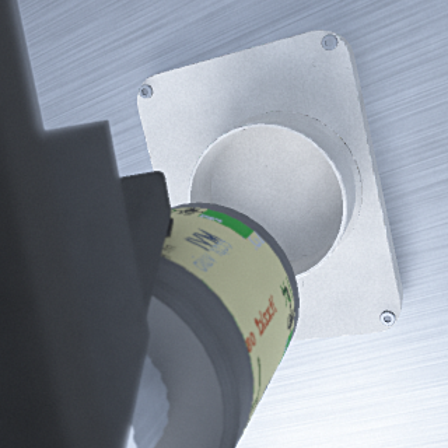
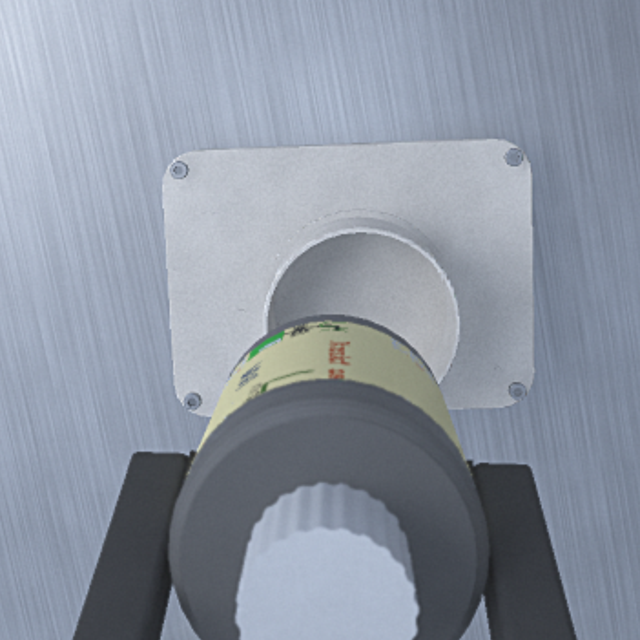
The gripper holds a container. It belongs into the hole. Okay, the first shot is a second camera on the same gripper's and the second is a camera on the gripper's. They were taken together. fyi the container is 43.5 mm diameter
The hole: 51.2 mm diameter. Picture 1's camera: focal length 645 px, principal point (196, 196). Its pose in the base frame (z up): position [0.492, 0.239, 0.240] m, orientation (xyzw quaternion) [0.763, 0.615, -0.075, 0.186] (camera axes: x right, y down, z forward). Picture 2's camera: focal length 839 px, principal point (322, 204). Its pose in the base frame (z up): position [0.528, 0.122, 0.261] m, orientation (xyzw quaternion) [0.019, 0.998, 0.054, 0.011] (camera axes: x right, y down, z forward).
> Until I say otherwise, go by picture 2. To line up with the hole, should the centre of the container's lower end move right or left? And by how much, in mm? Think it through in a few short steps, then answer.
Leading end at (331, 422), hole at (361, 326)
Gap along the axis ≈ 65.4 mm
Pushed straight in, it lands at (334, 333)
Its miss has a component of 27.3 px left
Scale that way ≈ 3.71 px/mm
Offset = 27.3 / 3.71 = 7.4 mm
Answer: 7.4 mm right
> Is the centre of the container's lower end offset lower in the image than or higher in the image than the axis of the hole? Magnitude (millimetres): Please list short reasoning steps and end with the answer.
Leading end at (331, 422), hole at (361, 326)
Gap along the axis ≈ 65.4 mm
Pushed straight in, it lands at (334, 333)
Its miss has a component of 7.5 px down in the image
Scale that way ≈ 3.63 px/mm
Offset = 7.5 / 3.63 = 2.1 mm
Answer: 2.1 mm lower
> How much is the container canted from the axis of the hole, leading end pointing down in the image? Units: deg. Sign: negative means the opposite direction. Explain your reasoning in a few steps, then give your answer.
Leading end at (331, 422)
50 mm back along its center line: (328, 559)
If it were straight, that would be at (328, 559)
The difference has a component of 0.0 px down in the image
At about 7.12 px/mm, that's 0.0 / 7.12 = 0.0 mm
Its rear end leans asin(0.0 / 50) = 0° that way
Answer: 0
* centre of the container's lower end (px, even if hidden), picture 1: (208, 292)
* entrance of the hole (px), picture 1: (263, 205)
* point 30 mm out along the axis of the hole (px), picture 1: (237, 226)
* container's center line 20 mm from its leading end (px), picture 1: (176, 324)
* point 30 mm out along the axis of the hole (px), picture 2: (364, 358)
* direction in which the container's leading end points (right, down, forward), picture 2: [0.02, -0.11, 0.99]
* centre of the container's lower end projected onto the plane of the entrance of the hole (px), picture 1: (273, 226)
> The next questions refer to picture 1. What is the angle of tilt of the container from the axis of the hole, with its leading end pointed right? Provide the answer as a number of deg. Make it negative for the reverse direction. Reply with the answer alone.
0
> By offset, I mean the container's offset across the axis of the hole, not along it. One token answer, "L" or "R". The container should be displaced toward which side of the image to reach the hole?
L
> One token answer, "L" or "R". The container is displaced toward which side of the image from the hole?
R
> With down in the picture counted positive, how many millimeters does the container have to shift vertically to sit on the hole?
-6.8 mm
